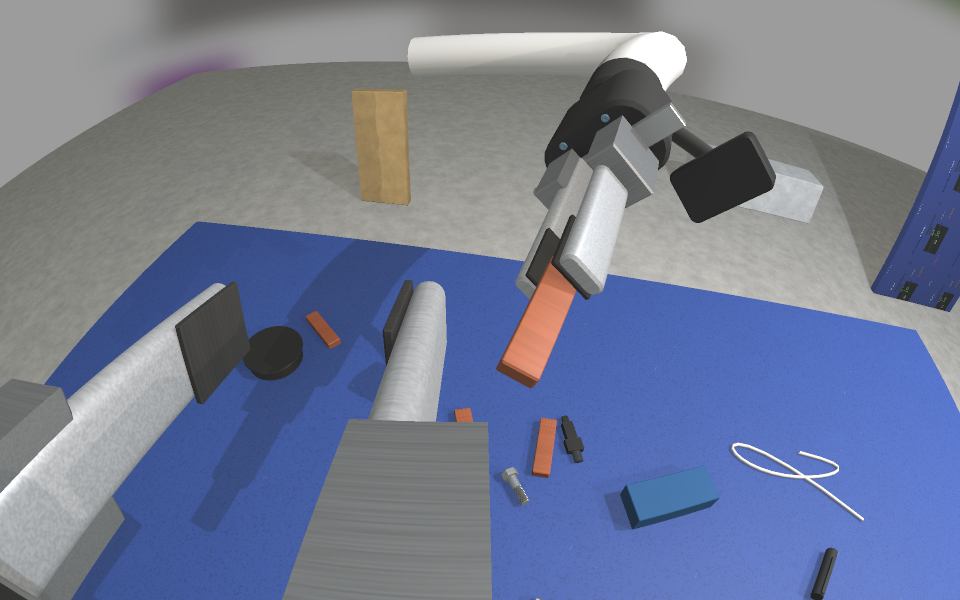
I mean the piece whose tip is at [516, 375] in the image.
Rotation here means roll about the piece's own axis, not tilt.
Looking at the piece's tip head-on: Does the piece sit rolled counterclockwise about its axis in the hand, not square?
Yes
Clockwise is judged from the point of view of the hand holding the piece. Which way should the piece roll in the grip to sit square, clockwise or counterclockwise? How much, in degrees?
Counterclockwise, 25°
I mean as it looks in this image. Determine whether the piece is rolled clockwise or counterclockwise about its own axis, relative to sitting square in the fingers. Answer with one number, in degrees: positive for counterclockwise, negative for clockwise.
25
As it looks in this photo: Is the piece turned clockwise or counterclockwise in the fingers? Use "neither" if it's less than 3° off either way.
Counterclockwise
